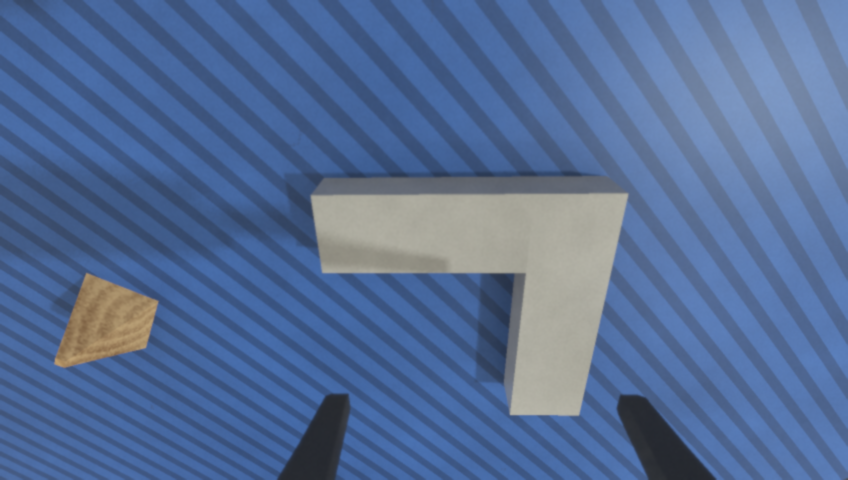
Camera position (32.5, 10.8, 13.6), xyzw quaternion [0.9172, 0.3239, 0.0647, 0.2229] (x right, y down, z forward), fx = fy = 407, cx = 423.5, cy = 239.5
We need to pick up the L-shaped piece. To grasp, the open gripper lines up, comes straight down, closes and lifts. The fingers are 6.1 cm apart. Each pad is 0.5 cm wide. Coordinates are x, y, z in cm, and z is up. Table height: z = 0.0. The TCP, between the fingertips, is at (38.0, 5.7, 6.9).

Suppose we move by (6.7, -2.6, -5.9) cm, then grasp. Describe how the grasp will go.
It's held firmly, and lifts cleanly.
